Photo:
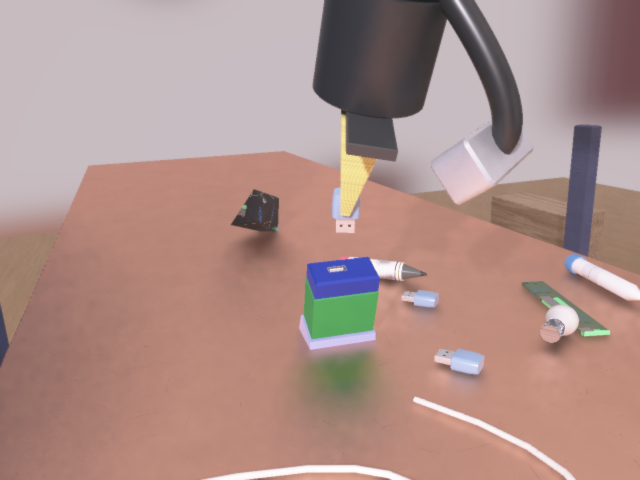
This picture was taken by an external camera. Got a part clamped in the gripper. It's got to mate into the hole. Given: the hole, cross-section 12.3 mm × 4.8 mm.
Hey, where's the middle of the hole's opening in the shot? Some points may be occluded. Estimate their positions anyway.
(337, 268)
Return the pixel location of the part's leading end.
(345, 230)
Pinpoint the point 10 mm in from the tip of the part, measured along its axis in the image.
(345, 218)
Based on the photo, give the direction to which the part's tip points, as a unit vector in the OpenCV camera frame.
[-0.01, 0.81, 0.59]
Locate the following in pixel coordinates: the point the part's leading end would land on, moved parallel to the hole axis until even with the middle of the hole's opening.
(340, 276)
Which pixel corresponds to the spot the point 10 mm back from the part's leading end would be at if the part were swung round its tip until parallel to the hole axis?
(346, 218)
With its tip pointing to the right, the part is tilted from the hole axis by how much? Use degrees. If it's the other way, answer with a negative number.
3
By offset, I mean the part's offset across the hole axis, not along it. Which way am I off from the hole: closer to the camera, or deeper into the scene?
Closer to the camera.
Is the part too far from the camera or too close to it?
Too close to the camera, by 8 mm.
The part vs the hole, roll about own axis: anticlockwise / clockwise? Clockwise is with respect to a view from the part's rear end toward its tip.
Clockwise
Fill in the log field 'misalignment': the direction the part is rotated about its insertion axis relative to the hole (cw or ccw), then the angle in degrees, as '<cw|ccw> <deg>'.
cw 16
